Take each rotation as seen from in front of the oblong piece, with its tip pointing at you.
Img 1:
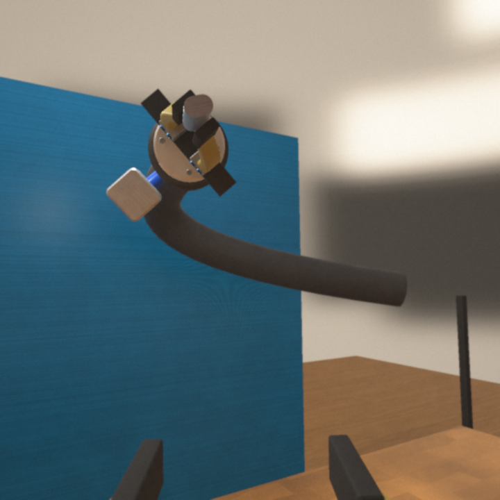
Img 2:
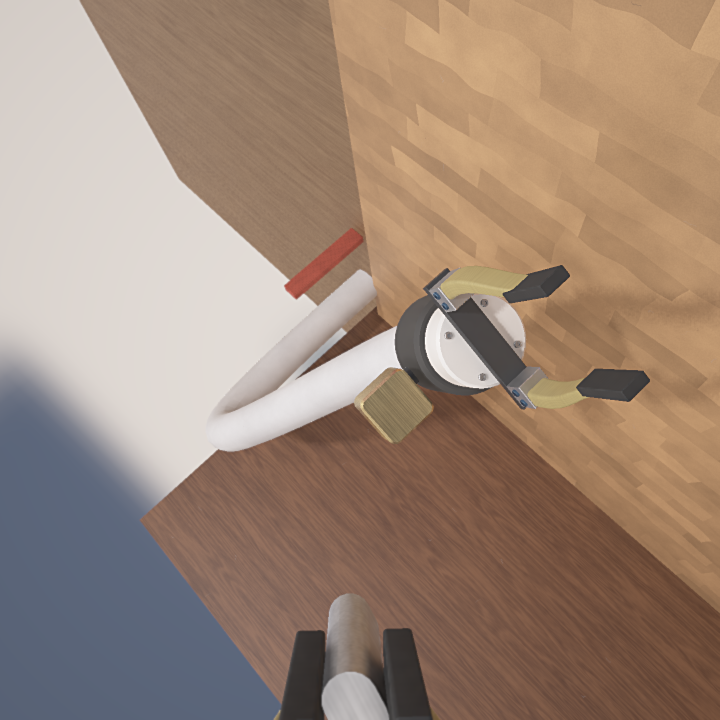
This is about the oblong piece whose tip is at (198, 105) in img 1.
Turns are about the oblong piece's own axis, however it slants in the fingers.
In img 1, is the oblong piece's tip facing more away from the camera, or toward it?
Toward
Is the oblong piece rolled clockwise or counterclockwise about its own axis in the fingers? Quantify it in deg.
Clockwise, 27.1 deg
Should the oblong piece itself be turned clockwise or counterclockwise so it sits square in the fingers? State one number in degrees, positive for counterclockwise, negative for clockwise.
27.1
